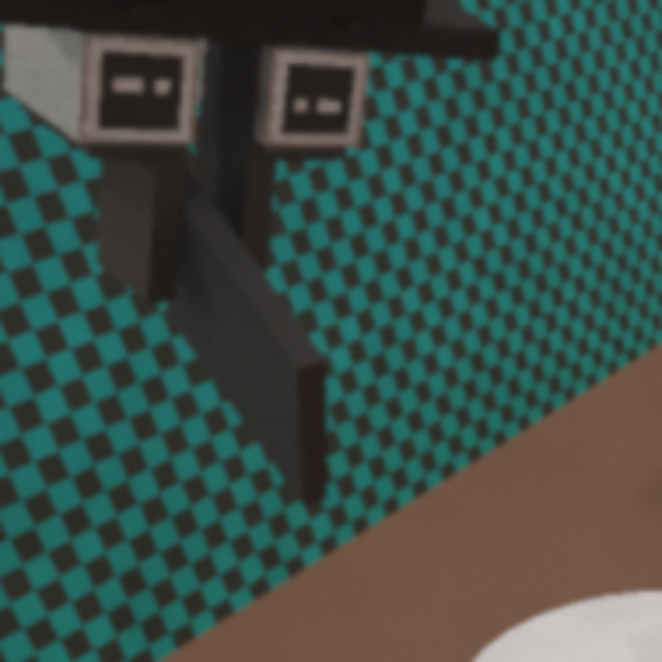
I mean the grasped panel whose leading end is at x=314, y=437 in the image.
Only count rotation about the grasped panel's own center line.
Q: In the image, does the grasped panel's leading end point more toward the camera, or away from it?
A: toward
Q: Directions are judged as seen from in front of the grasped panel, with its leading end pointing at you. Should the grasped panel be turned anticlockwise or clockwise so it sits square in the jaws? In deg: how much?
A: clockwise, 19 degrees
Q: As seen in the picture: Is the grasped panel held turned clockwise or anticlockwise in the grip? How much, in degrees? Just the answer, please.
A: anticlockwise, 19 degrees
